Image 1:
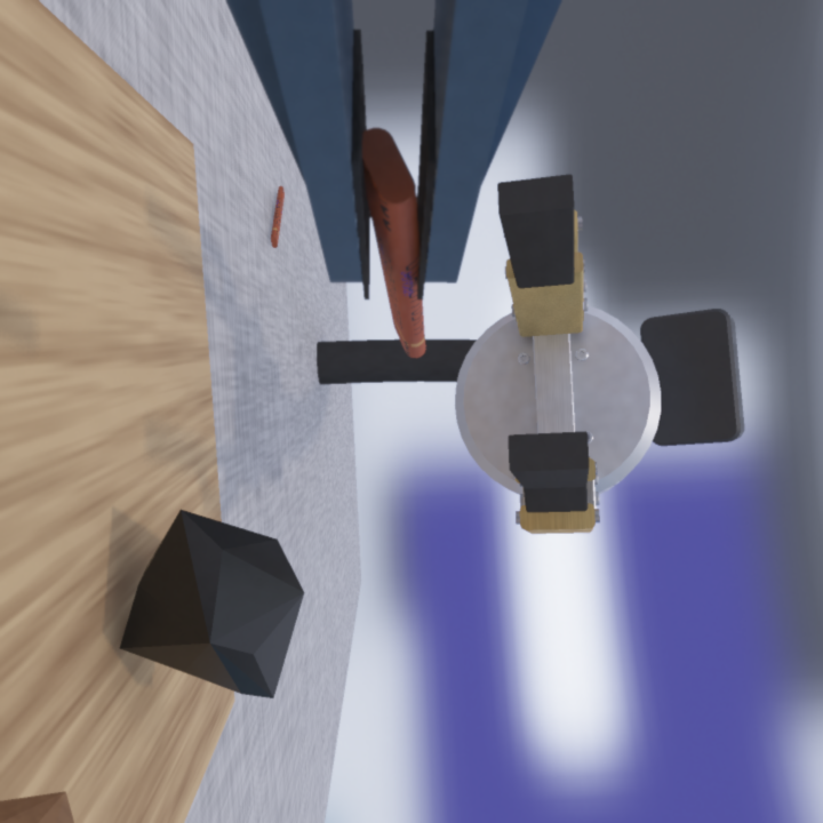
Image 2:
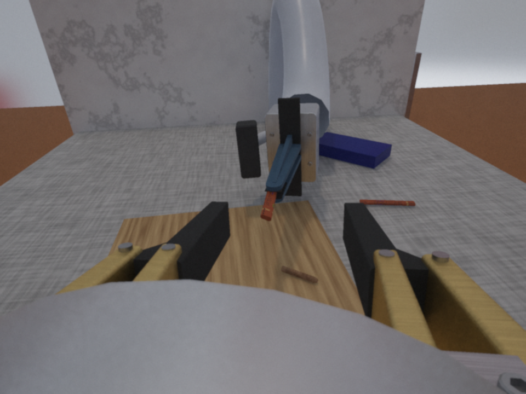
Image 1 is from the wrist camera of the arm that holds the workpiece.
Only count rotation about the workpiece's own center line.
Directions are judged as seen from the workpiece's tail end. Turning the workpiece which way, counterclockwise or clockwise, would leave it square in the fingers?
Clockwise
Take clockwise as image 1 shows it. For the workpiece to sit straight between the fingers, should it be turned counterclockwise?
No
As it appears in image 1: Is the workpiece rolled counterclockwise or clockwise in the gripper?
Counterclockwise
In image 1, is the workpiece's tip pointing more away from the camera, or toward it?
Away
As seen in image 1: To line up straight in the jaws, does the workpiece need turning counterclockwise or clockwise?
Clockwise
